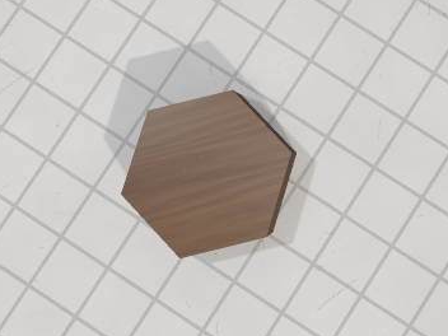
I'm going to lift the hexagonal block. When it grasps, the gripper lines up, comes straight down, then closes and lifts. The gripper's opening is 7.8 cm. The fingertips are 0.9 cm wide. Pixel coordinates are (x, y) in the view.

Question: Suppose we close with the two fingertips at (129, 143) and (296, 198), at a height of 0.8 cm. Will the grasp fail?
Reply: No
